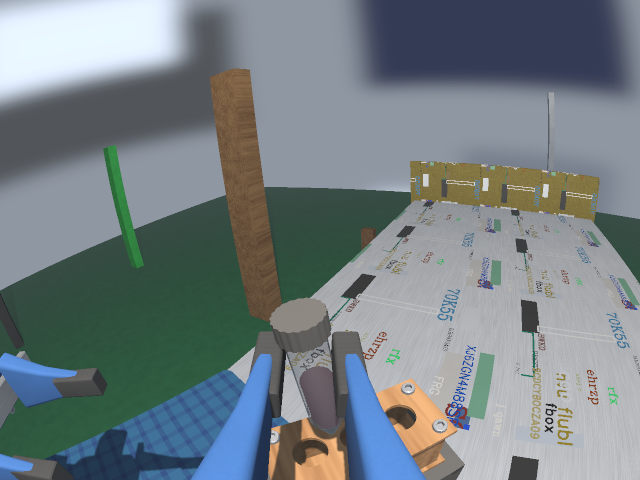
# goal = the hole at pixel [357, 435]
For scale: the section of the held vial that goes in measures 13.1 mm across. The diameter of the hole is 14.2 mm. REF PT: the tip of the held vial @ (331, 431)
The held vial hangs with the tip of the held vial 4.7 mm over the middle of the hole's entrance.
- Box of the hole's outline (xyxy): [339, 421, 374, 449]
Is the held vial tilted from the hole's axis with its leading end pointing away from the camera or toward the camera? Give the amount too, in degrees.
1° away
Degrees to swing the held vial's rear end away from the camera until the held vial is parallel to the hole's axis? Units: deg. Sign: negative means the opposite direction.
1
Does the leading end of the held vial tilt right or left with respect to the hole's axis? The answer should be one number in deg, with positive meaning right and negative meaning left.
6
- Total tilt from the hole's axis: 6°
